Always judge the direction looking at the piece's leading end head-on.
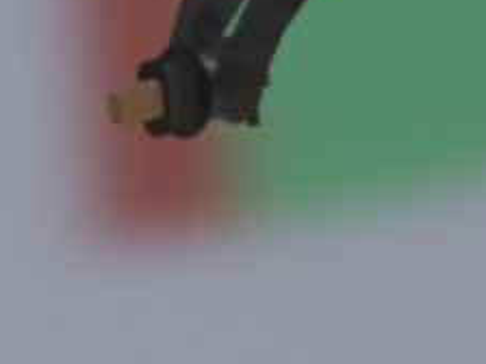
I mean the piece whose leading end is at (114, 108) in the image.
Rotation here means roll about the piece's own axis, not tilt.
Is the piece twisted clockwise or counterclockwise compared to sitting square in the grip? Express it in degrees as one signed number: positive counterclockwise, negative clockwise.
-13

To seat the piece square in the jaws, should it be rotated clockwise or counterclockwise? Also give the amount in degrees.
Counterclockwise, 13 degrees
